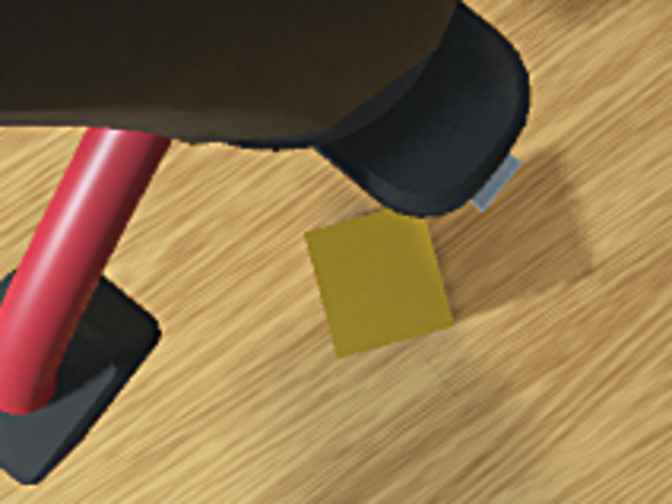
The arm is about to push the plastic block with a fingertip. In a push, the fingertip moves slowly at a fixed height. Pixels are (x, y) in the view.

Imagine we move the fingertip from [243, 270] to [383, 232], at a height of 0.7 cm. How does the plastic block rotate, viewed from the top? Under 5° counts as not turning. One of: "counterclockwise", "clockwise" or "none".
clockwise
